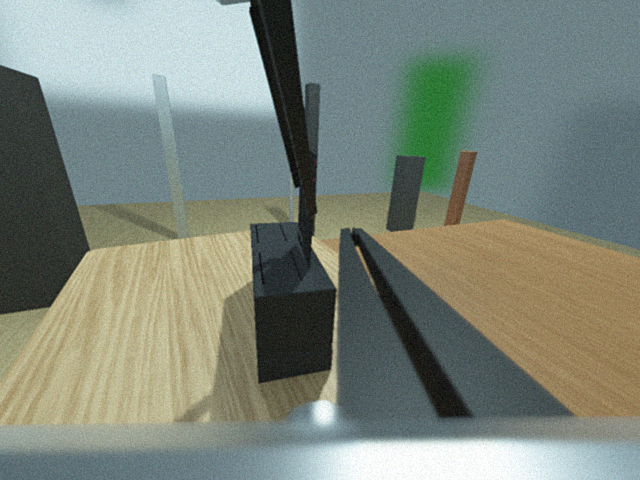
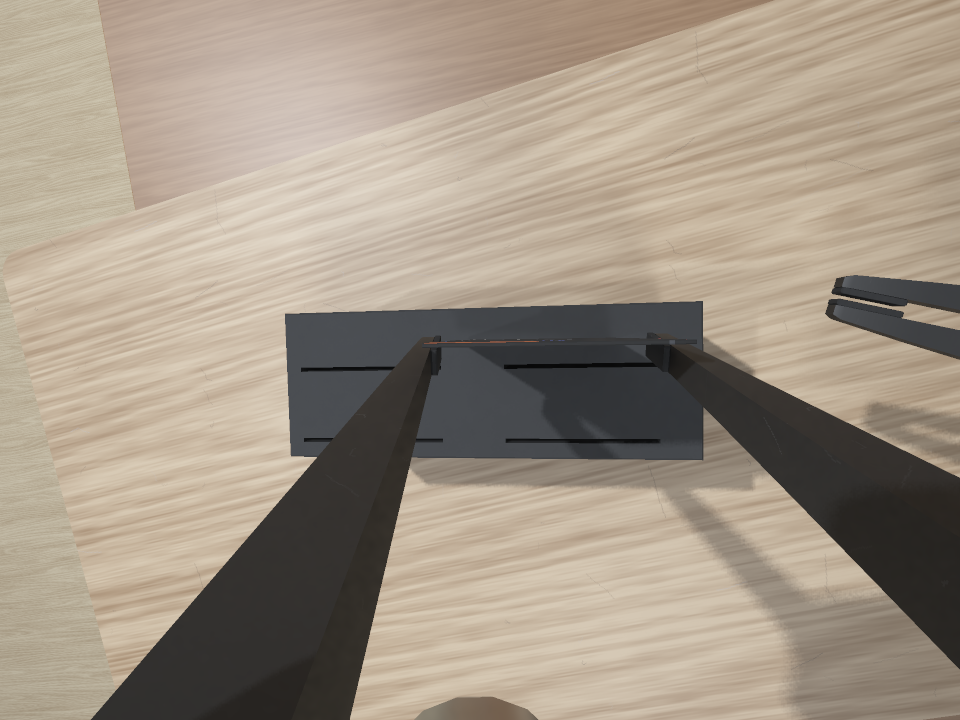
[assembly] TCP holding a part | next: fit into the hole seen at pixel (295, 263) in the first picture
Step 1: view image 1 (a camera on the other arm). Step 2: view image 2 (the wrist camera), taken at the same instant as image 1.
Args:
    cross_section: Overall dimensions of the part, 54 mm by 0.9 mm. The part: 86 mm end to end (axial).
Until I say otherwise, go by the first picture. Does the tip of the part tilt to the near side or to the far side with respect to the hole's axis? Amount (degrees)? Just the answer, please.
Far side, 5.1°
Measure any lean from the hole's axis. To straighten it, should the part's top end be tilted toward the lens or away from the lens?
Away from the lens, 5.1 degrees.
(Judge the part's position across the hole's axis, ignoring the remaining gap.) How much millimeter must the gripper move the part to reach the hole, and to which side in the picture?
6.2 mm to the left
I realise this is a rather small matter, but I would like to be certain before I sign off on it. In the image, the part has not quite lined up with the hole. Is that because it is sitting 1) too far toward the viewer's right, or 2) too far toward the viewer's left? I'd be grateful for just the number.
1
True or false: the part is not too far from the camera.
False
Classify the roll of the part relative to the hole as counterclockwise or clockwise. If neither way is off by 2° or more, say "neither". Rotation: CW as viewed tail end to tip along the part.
neither
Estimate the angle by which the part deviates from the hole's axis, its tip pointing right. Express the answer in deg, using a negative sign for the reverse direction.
-1.4
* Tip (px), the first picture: [303, 252]
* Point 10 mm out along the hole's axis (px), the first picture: [295, 252]
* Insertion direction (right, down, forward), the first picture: [-0.04, 0.93, 0.36]
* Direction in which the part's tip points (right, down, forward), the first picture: [-0.07, 0.89, 0.44]
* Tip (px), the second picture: [534, 340]
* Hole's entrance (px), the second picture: [580, 365]
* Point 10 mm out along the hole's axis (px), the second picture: [581, 367]
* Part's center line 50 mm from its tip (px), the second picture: [544, 341]
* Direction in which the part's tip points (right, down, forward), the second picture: [0.05, -0.05, 1.00]
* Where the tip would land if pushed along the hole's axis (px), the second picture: [535, 339]
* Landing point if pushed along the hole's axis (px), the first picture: [302, 254]
